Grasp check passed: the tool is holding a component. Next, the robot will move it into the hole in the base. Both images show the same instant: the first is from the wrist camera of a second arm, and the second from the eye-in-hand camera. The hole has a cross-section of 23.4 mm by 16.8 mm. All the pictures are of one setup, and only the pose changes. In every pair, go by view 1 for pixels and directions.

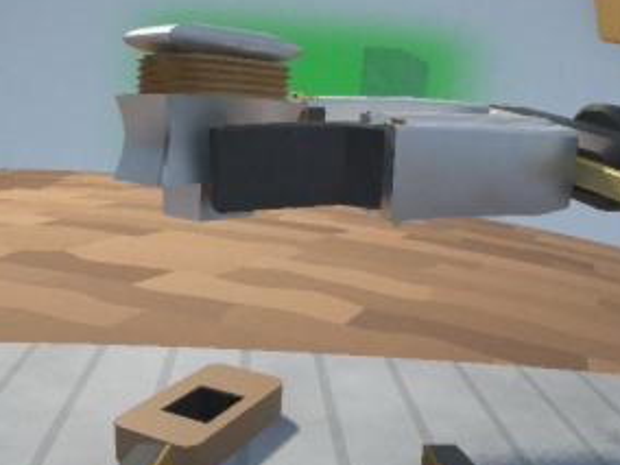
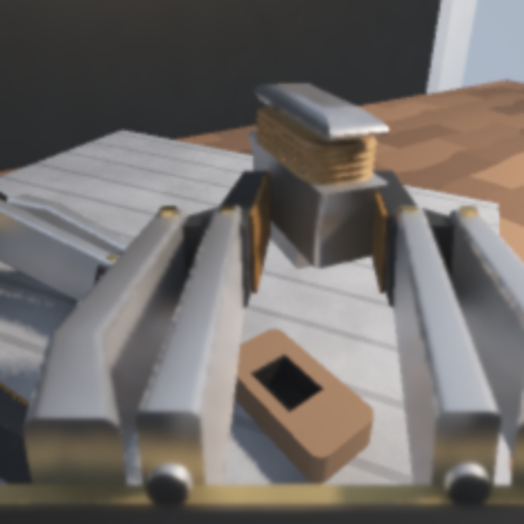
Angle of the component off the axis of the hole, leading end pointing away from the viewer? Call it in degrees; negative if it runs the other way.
0

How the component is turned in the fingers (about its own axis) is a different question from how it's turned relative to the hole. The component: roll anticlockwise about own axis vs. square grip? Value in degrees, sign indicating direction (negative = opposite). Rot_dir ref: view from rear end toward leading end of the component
29
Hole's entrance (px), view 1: x=203, y=403
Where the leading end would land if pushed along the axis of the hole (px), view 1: x=203, y=400

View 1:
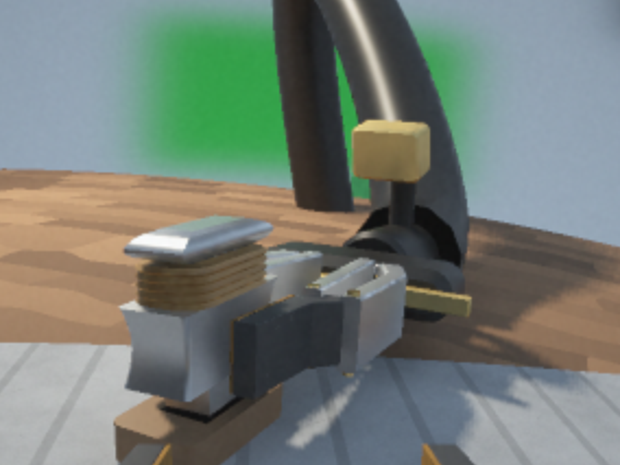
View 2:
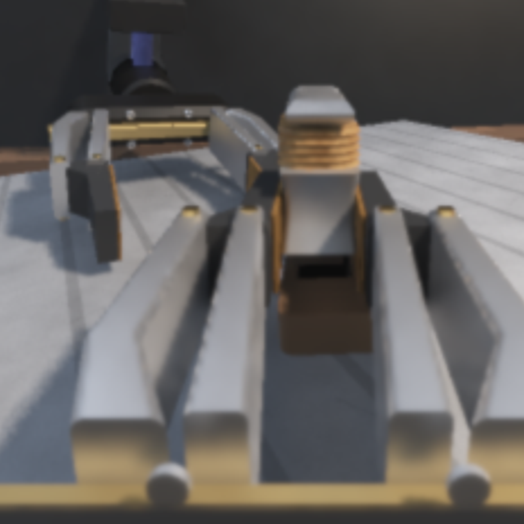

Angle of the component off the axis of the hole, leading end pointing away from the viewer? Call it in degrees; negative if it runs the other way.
-1

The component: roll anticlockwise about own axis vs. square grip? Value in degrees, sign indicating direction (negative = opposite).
2
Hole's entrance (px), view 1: x=203, y=403
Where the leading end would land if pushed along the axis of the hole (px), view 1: x=205, y=407

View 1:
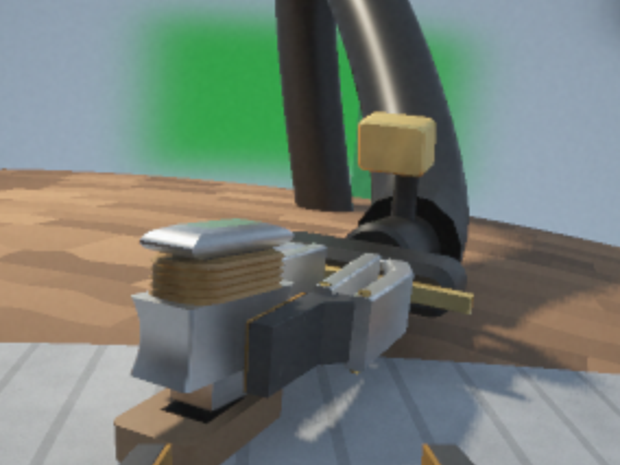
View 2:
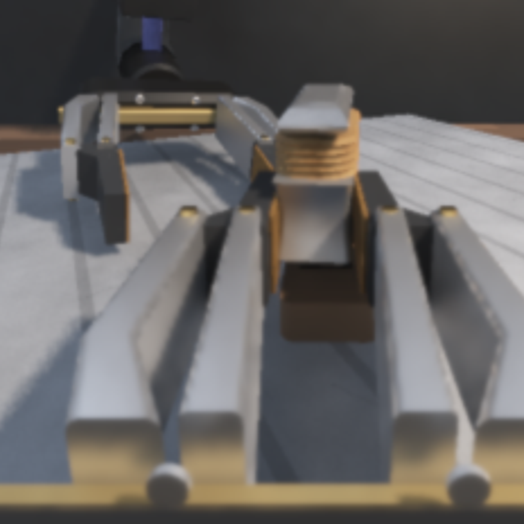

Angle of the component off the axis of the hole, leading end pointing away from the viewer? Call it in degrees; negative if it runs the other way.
-3

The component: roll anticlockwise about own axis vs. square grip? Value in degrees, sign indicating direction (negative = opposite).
-5
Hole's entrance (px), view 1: x=203, y=403
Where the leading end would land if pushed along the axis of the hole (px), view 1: x=211, y=401
